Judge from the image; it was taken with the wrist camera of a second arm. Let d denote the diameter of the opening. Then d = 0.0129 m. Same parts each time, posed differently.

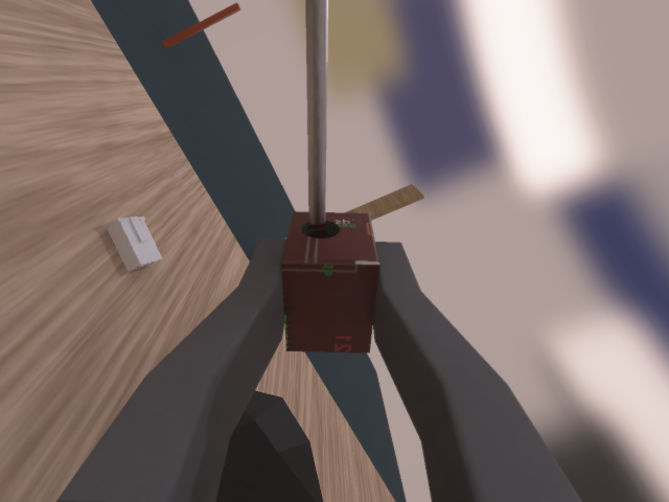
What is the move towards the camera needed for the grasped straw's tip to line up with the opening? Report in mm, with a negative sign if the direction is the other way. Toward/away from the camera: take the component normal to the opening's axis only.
+2.2
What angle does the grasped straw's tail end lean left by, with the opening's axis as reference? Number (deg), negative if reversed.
0
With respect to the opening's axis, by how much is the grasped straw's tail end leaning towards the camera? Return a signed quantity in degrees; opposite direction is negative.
0
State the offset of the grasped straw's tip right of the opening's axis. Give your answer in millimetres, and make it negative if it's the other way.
-1.2
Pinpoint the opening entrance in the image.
(320, 229)

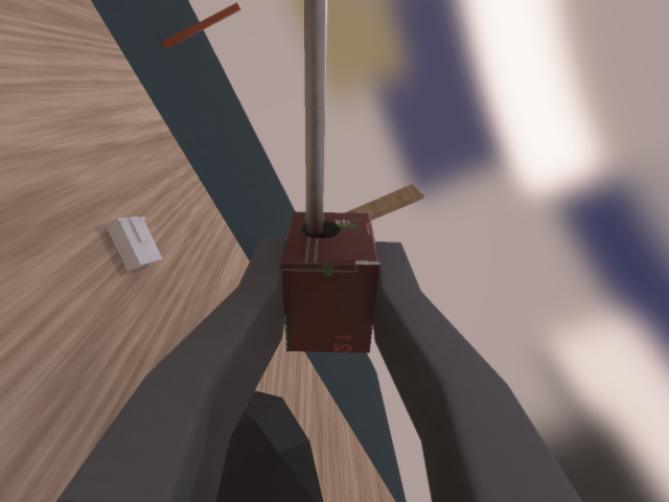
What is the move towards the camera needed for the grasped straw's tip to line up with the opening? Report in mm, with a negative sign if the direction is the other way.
-1.2
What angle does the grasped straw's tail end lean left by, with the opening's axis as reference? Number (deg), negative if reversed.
0
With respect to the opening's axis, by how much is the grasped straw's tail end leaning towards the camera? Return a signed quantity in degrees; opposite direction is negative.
0
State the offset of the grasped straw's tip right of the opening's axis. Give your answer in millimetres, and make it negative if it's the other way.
-2.0
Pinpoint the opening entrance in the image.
(320, 229)

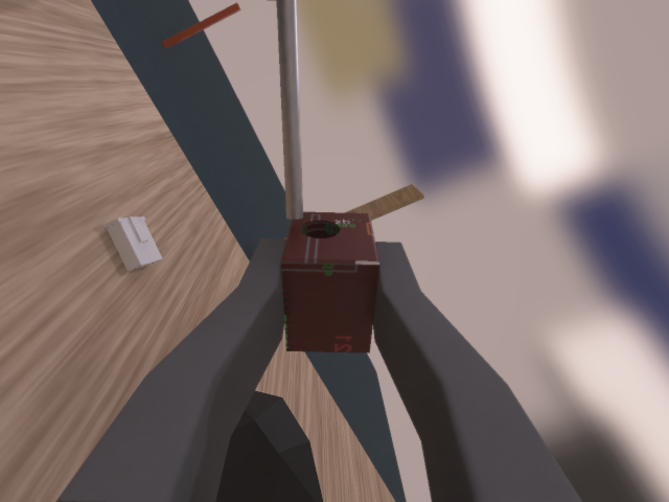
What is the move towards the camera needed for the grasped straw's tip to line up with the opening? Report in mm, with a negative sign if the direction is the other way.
+1.2
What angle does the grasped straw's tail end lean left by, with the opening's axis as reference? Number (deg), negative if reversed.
+1
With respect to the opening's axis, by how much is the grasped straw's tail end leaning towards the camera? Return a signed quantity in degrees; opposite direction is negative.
-17
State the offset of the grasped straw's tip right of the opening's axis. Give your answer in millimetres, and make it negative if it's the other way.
-8.4
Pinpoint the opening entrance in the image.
(320, 229)

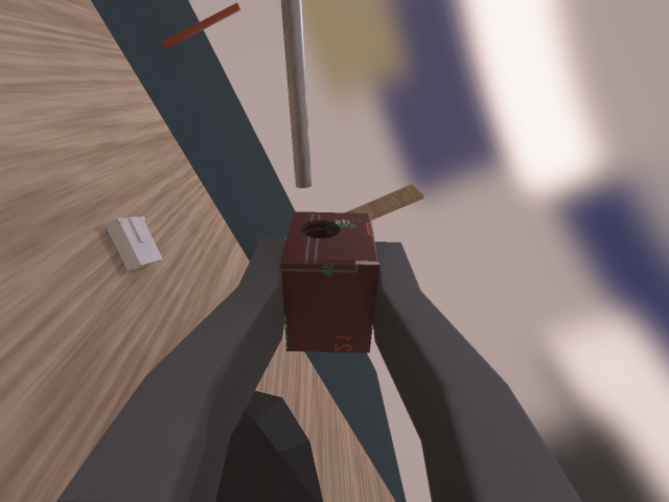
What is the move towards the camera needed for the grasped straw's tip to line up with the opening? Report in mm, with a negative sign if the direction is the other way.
+12.2
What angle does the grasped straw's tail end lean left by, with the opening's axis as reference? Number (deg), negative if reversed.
+3
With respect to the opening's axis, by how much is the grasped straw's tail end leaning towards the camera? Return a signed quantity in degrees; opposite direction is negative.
-2
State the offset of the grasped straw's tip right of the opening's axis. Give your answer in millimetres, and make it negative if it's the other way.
-5.6
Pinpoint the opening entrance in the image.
(320, 229)

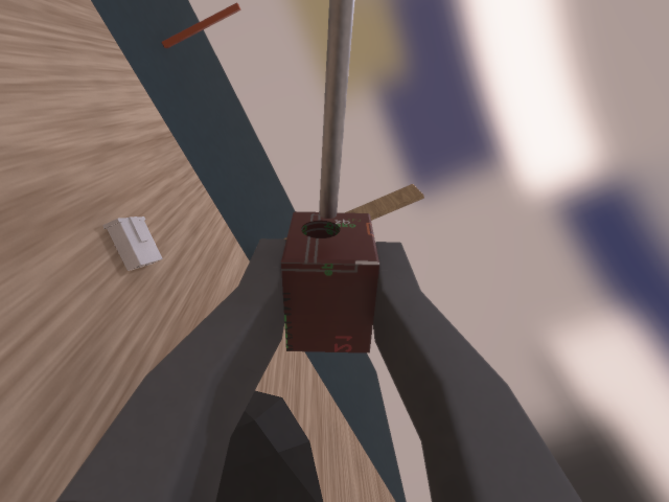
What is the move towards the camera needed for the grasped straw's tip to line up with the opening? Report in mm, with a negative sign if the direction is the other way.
-3.6
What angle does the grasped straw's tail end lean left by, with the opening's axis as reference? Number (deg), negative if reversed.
-2
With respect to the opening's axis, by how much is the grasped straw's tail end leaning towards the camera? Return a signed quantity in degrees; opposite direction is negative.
+6
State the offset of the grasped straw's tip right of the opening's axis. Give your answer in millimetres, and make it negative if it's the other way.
+2.2
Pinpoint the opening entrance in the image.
(320, 229)

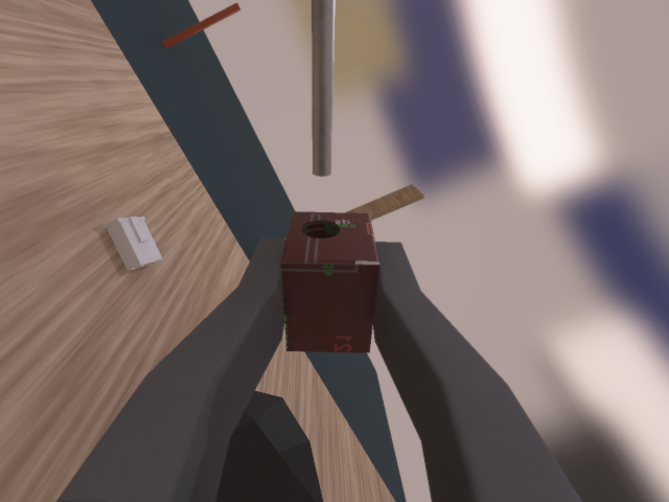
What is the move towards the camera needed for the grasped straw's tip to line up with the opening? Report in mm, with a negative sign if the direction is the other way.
-1.8
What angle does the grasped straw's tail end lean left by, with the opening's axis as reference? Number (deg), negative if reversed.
0
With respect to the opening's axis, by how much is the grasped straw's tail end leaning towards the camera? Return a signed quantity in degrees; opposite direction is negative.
0
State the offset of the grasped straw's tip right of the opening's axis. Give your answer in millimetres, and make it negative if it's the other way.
+0.2
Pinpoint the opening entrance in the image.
(320, 229)

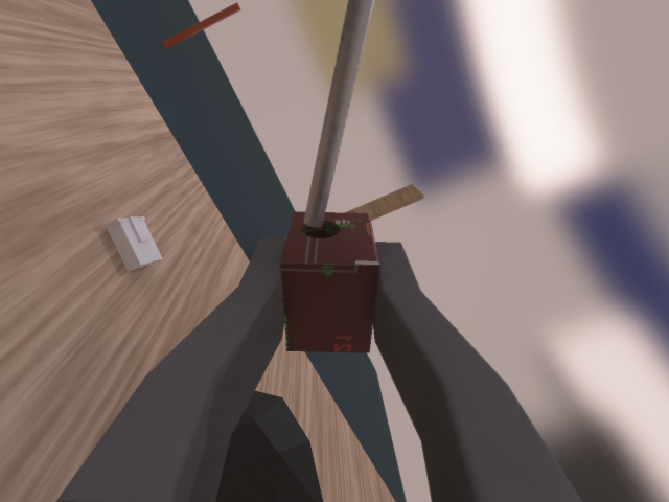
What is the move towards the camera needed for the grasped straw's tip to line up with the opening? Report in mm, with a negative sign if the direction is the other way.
-11.5
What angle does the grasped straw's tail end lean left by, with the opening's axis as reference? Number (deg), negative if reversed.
-11
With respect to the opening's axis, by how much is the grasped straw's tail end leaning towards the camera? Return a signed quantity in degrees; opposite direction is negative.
-2
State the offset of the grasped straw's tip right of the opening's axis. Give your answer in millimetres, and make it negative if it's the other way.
-2.3
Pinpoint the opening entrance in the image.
(320, 229)

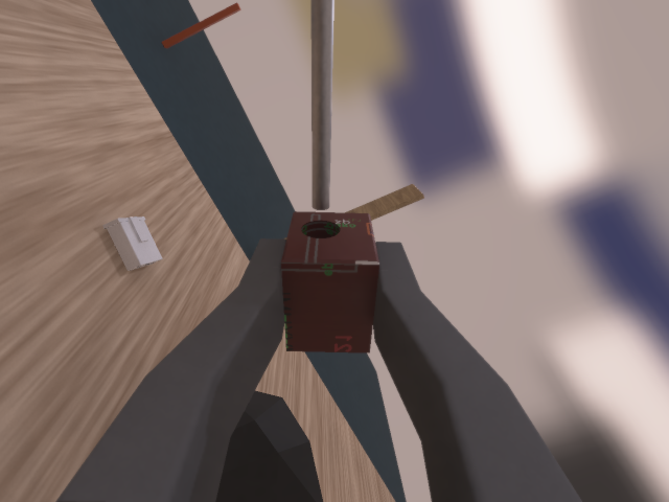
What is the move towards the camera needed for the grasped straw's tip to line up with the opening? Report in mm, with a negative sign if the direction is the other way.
0.0
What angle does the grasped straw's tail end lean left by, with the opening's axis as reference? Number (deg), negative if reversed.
0
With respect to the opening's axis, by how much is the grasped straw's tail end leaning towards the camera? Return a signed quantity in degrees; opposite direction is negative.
0
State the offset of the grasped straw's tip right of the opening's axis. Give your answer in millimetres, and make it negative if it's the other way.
0.0
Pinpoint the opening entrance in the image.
(320, 229)
